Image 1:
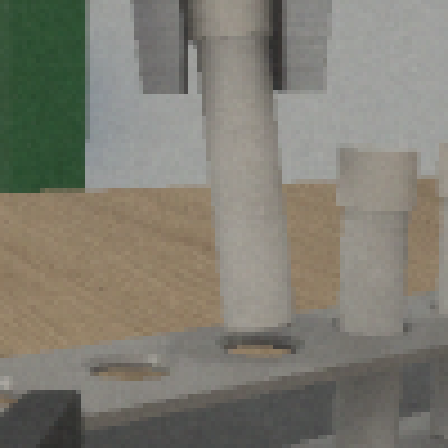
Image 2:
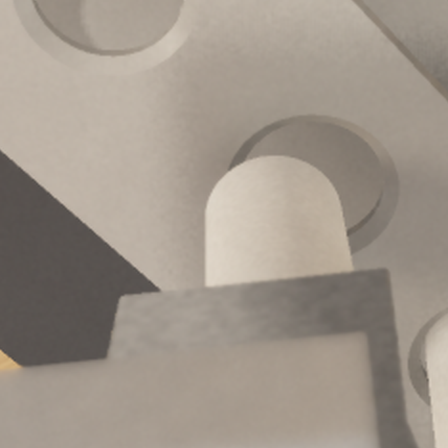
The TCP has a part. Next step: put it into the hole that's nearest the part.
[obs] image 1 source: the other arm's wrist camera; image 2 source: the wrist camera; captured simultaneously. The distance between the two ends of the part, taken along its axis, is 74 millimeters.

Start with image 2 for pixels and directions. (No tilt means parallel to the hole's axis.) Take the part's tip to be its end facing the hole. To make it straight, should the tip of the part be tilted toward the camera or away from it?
The tip should be tilted 8° toward the camera.

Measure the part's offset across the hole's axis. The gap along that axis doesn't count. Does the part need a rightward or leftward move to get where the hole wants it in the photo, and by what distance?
Rightward, 4.4 mm

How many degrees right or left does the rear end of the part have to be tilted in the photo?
3° left.
